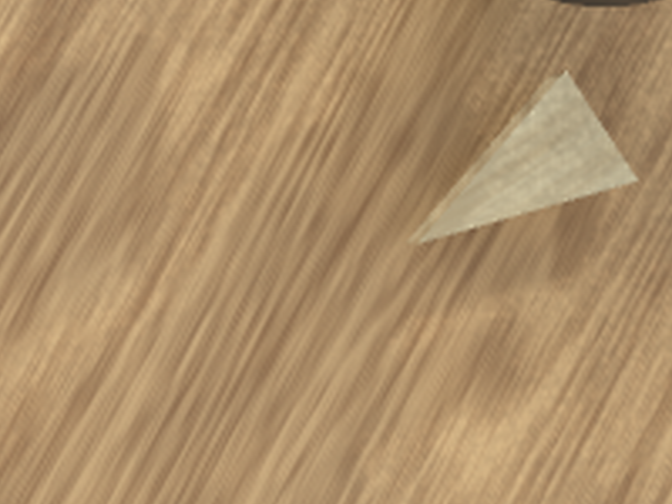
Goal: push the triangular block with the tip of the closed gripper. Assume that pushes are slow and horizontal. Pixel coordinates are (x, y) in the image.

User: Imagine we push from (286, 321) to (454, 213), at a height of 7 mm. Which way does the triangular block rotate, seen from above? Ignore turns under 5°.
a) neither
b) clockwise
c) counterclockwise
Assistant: a
